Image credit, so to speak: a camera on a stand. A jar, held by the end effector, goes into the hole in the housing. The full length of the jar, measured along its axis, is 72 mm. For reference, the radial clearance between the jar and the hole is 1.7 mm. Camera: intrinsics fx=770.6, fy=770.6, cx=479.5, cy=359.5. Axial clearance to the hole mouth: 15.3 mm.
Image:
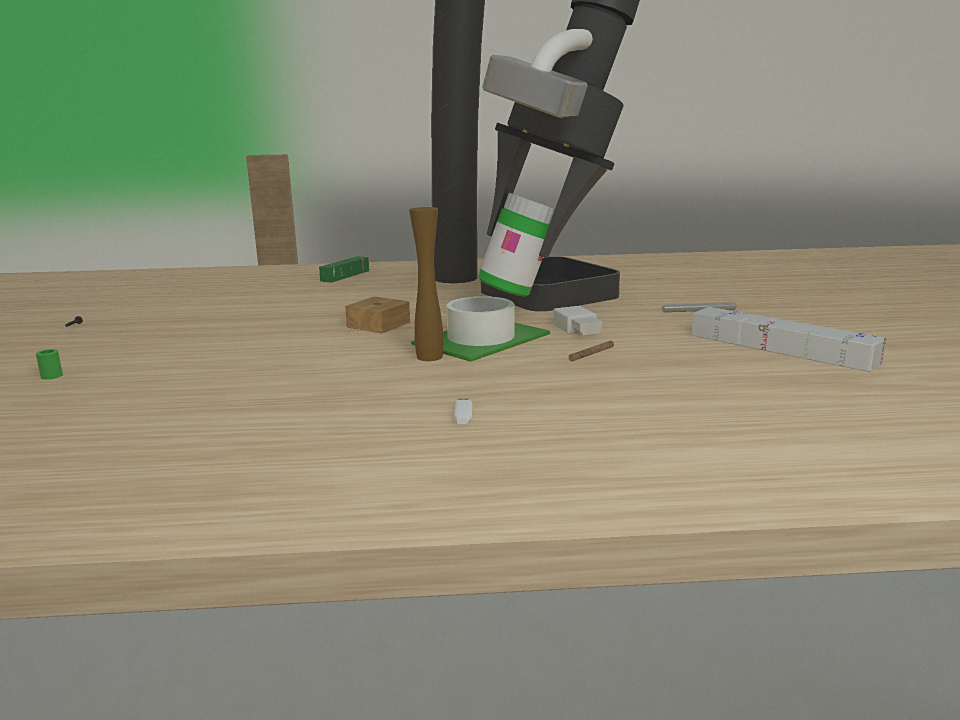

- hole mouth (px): (480, 304)
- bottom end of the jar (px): (502, 287)
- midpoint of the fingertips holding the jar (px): (517, 246)
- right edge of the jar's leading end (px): (525, 295)
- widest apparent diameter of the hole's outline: 57 px
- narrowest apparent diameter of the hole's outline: 14 px
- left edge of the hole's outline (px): (451, 304)
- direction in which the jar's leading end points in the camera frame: [-0.34, 0.91, 0.23]
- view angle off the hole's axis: 76°
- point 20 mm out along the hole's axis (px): (479, 280)
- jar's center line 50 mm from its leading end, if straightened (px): (502, 225)
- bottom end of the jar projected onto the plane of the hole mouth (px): (502, 305)
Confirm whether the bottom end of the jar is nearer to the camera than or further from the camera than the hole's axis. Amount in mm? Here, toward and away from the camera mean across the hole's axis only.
Hard to tell from this view: probably between 18 mm nearer and 4 mm nearer. I'd look again from closer, or from another side.
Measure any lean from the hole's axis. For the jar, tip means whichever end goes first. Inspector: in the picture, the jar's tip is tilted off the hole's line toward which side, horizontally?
Left
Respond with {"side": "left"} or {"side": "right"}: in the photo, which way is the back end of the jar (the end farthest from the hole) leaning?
{"side": "right"}
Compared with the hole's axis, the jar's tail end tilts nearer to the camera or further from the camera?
further
